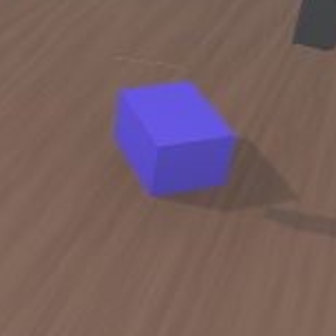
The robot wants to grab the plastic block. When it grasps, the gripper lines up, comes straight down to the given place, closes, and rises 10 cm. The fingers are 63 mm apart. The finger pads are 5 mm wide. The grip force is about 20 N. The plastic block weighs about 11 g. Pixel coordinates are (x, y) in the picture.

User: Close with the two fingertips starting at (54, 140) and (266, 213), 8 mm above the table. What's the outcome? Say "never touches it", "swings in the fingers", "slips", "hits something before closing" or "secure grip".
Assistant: slips
